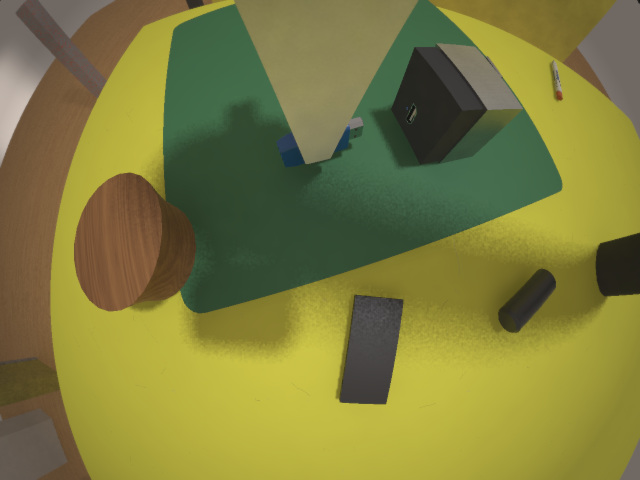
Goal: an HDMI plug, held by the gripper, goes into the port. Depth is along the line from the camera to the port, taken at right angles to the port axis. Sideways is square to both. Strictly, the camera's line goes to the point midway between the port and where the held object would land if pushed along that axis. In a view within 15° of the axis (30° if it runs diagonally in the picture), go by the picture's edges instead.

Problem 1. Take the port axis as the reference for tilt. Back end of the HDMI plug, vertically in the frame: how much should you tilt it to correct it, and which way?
4.3°, up

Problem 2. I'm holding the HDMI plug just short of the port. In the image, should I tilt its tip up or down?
Down

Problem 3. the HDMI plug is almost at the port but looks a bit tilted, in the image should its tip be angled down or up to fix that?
its tip should be angled down.

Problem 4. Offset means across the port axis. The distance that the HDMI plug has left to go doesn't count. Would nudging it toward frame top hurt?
No

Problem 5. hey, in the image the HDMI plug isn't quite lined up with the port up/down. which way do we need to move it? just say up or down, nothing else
up

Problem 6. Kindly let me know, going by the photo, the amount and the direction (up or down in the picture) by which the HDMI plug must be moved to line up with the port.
Up, 2.0 mm
